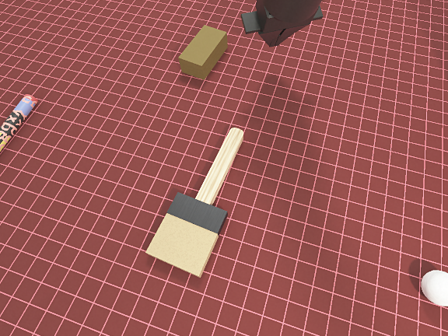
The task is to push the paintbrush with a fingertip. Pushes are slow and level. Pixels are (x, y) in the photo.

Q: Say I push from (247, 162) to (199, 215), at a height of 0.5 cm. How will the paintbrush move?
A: It slides along with almost no turn.
